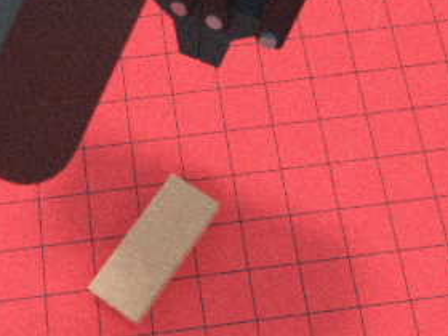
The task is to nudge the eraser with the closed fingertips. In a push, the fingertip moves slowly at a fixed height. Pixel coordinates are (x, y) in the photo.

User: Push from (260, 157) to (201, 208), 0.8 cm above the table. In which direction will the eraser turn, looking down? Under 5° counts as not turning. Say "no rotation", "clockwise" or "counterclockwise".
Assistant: no rotation
